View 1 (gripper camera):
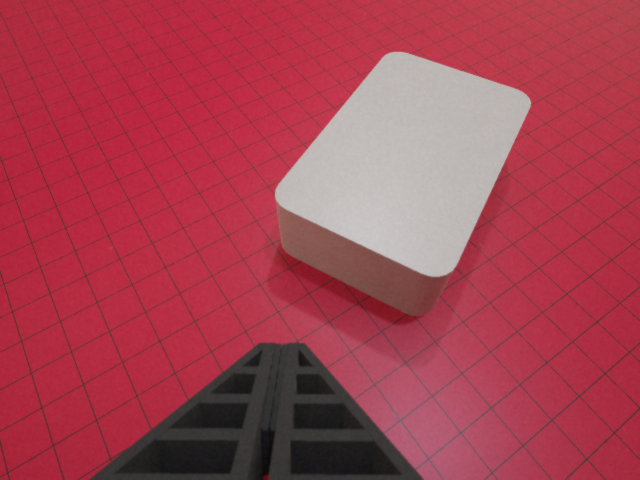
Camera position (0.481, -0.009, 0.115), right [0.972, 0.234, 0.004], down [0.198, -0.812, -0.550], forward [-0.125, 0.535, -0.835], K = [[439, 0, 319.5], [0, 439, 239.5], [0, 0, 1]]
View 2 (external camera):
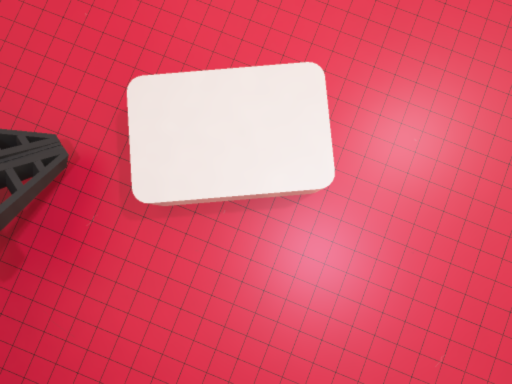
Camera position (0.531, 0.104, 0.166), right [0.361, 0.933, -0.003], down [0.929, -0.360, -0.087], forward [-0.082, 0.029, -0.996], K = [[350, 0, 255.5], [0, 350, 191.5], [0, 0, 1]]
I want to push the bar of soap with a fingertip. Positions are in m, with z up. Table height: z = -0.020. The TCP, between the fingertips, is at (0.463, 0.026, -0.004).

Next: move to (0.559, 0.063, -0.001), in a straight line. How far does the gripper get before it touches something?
All the way

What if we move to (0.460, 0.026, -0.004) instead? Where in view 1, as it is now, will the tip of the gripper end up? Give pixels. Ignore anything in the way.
(272, 360)
